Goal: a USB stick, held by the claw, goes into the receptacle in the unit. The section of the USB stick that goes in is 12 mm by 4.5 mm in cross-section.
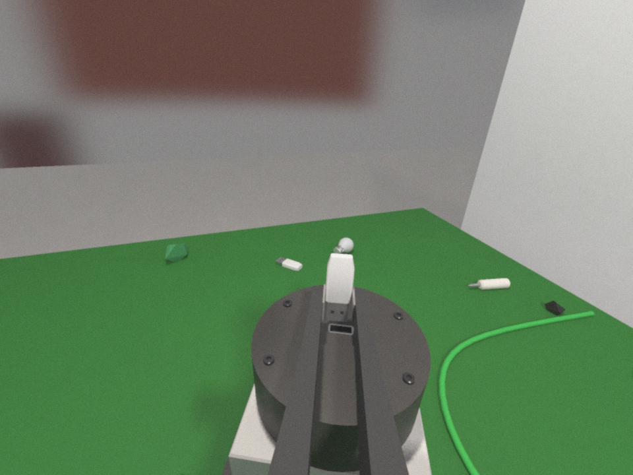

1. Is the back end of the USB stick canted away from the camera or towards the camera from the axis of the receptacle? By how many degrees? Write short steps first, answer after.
Lower end at (336, 319)
30 mm back along its center line: (340, 270)
If it were straight, that would be at (339, 275)
The difference has a component of 6.0 px away from the camera
At about 1.07 px/mm, that's 6.0 / 1.07 = 5.6 mm
Its back end leans asin(5.6 / 30) = 11° that way, so its lower end points towards the camera
Answer: Away, 11°

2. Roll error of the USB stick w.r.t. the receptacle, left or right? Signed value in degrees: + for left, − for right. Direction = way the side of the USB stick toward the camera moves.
-3

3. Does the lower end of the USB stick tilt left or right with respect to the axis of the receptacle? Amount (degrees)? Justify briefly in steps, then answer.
Lower end at (336, 319)
30 mm back along its center line: (340, 270)
If it were straight, that would be at (339, 275)
The difference has a component of 0.1 px right
At about 1.91 px/mm, that's 0.1 / 1.91 = 0.1 mm
Its back end leans asin(0.1 / 30) = 0° that way
Answer: 0°

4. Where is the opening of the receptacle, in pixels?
(340, 329)

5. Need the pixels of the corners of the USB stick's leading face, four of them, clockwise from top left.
(325, 316), (346, 317), (347, 322), (325, 320)

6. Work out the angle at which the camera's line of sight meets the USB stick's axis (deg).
58°

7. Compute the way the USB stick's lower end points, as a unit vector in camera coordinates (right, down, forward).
[-0.05, 0.95, 0.29]

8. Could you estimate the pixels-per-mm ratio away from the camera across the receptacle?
1.3

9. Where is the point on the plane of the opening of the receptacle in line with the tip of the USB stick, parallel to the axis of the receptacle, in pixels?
(335, 328)
